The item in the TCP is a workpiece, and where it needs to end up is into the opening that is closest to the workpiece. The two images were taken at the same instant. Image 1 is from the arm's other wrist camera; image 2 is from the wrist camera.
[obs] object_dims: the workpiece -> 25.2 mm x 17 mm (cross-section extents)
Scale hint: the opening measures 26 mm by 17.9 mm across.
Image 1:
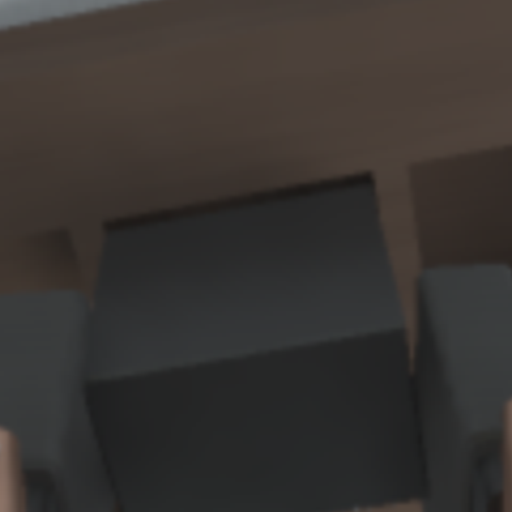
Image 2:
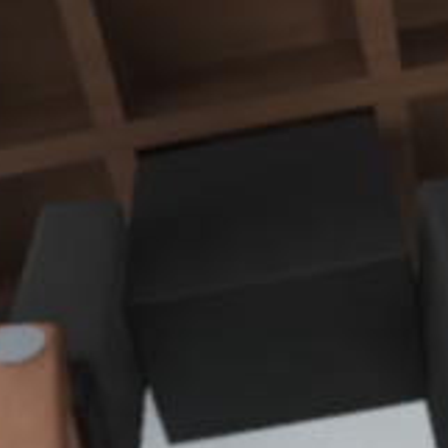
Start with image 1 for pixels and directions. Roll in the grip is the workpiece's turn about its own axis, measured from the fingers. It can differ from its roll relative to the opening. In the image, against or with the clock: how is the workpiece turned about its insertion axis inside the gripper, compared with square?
against the clock
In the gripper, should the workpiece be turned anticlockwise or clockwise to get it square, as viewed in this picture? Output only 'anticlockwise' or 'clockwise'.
clockwise
